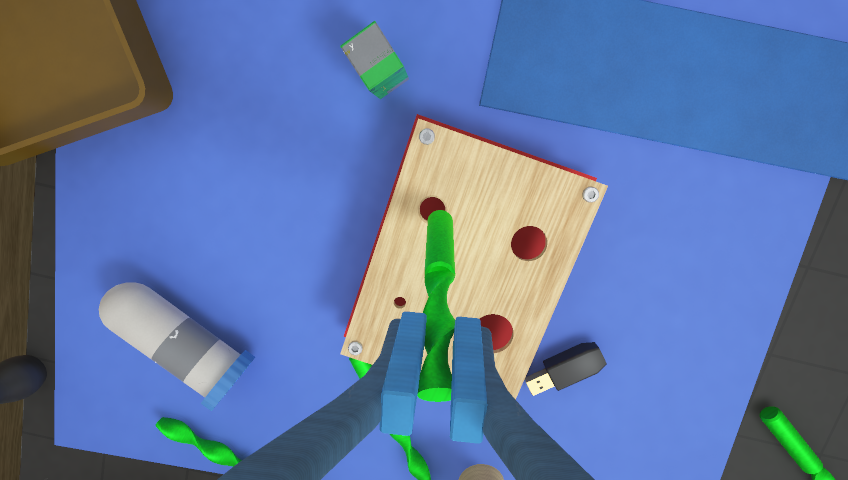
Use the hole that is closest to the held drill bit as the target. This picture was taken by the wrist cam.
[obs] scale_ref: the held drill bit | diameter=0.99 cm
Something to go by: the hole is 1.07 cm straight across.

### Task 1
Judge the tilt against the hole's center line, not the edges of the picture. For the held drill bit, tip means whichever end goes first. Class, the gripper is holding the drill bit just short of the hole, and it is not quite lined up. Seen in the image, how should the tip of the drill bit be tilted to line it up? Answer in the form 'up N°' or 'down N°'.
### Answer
down 17°
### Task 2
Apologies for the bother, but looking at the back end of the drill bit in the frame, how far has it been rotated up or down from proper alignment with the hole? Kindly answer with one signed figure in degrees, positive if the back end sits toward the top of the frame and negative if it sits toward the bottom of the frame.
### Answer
-17°
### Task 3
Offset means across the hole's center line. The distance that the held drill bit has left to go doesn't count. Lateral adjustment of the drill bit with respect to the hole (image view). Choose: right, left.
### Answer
Left
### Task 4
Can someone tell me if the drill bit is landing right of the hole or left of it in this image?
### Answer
It's landing right of it.
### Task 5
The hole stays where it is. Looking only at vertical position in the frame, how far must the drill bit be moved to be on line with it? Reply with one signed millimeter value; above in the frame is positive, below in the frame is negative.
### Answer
+2.7 mm
